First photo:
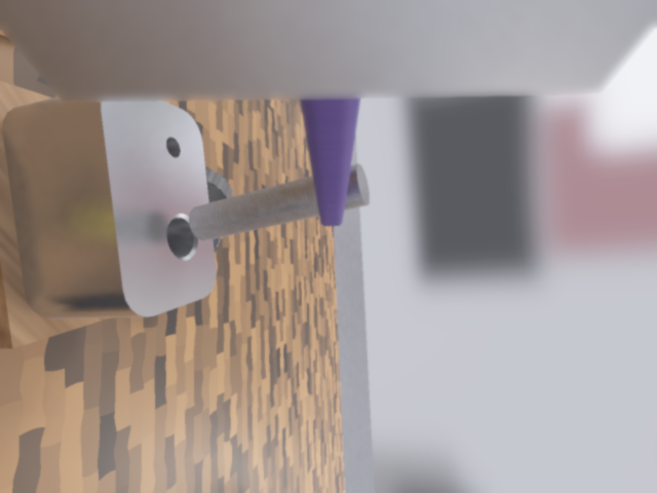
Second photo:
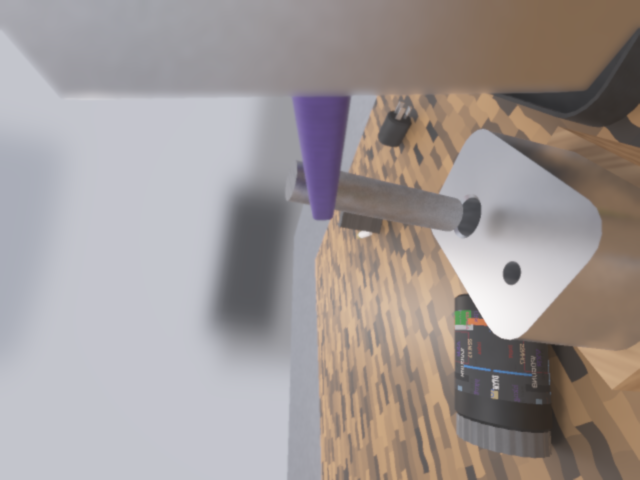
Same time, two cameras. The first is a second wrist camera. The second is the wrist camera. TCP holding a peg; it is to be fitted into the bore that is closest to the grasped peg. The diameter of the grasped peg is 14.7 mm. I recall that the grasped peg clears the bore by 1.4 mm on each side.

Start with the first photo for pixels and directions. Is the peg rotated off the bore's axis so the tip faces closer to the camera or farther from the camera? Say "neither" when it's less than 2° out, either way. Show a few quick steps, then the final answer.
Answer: If it were straight, the peg would be seen about 55° from end-on
It's seen about 51° from end-on
Its tail end leans 55 - 51 = 4° closer to the camera, so its tip points farther from the camera
Final answer: farther
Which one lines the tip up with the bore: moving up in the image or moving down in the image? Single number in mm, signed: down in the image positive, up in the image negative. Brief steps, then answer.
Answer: Tip at [201, 223], bore at [183, 237]
Gap along the axis ≈ 10.9 mm
Pushed straight in, it lands at [179, 225]
Its miss has a component of 11.4 px up in the image
Scale that way ≈ 2.34 px/mm
Offset = 11.4 / 2.34 = 4.9 mm
Final answer: +4.9
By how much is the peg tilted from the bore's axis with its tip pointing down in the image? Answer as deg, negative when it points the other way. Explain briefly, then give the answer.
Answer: Tip at [201, 223]
50 mm back along its center line: [310, 197]
If it were straight, that would be at [315, 212]
The difference has a component of 14.7 px up in the image
At about 2.7 px/mm, that's 14.7 / 2.7 = 5.4 mm
Its tail end leans asin(5.4 / 50) = 6° that way, so its tip points down in the image
Final answer: +6
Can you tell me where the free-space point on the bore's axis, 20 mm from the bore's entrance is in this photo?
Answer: [224, 233]
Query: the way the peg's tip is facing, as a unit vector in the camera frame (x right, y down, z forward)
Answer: [-0.92, 0.17, 0.35]
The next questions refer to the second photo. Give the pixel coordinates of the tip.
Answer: [450, 214]
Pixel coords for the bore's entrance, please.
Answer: [466, 216]
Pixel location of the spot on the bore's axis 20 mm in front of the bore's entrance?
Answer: [425, 208]
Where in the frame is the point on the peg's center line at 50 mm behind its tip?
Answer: [343, 191]
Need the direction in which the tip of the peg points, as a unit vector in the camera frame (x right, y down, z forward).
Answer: [0.93, 0.15, 0.33]
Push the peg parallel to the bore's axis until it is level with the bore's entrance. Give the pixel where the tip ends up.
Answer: [472, 218]
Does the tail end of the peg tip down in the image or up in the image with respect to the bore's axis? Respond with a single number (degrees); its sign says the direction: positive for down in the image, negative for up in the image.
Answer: -1
